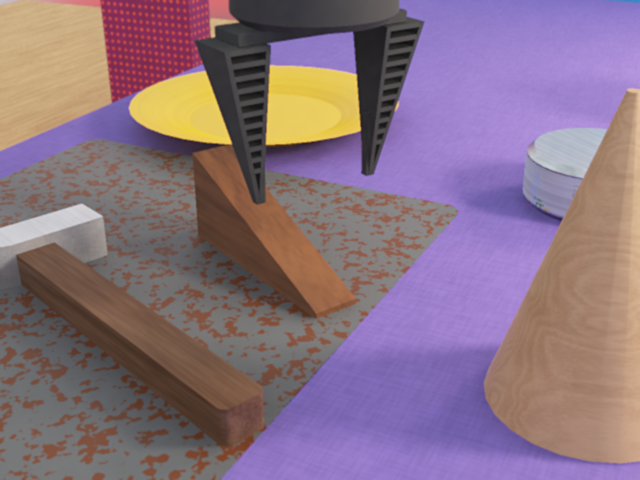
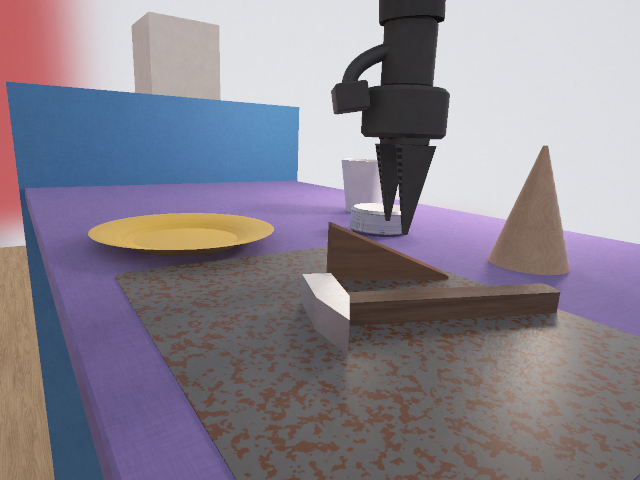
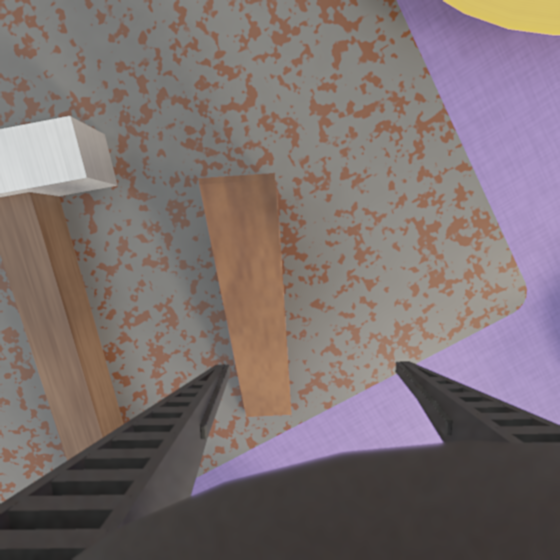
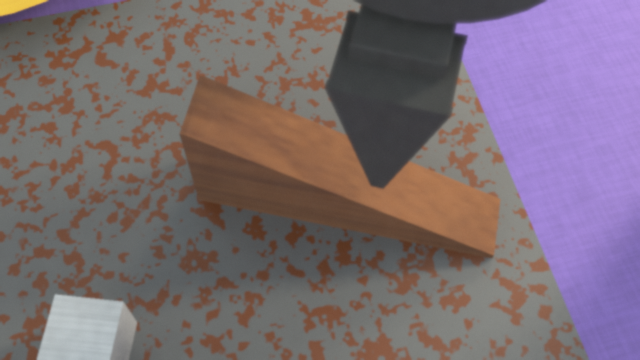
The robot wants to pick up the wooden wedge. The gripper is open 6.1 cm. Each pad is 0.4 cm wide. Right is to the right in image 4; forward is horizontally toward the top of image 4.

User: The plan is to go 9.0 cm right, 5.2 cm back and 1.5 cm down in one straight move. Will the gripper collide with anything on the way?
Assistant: No.
